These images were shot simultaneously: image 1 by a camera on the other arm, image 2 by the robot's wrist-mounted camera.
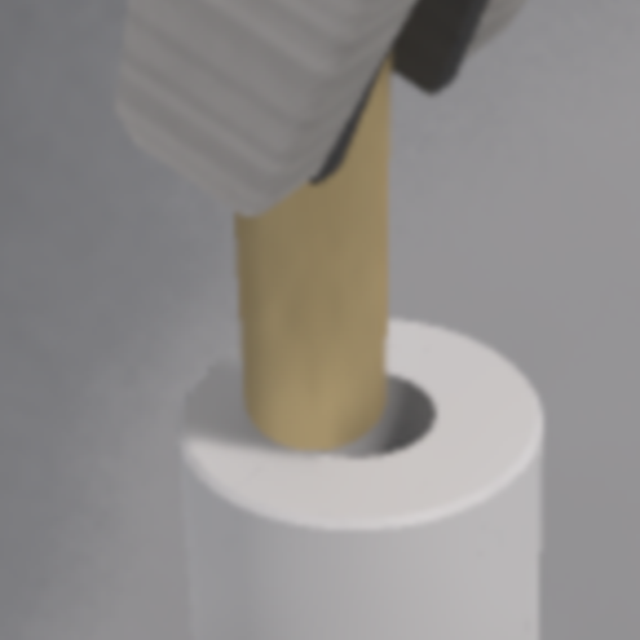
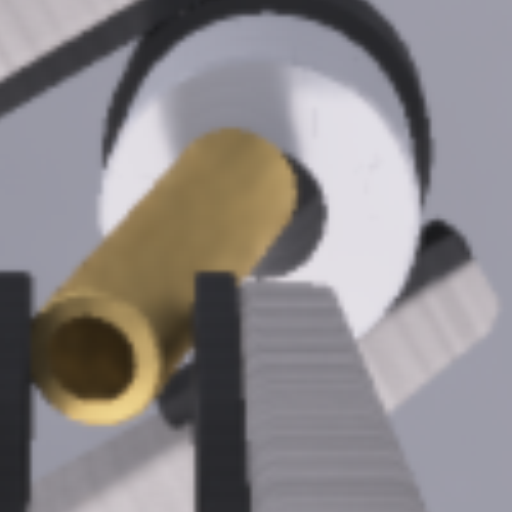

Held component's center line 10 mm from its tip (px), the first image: [312, 272]
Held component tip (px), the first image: [315, 394]
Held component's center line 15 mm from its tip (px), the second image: [167, 269]
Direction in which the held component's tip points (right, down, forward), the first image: [-0.03, 0.59, 0.81]
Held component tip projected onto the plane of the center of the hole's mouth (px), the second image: [235, 183]
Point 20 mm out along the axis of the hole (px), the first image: [351, 90]
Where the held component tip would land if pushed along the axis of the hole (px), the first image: [316, 418]
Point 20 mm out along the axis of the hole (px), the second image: [252, 277]
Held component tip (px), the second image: [235, 188]
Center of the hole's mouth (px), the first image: [360, 413]
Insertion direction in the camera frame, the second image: [0.02, -0.18, 0.98]
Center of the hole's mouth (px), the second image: [259, 214]

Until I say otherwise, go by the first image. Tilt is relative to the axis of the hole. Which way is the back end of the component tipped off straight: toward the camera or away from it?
The back end is tipped toward the camera.

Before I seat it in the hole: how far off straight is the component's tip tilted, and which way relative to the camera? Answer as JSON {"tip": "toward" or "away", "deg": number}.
{"tip": "away", "deg": 16}
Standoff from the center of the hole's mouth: 1.6 mm
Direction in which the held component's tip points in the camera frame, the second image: [0.26, -0.32, 0.91]

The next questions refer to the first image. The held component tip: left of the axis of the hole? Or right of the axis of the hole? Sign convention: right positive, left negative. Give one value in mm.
-2.5

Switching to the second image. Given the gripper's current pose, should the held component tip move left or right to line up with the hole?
Right

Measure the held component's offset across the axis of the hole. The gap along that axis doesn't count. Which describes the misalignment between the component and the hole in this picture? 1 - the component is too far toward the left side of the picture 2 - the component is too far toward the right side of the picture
1
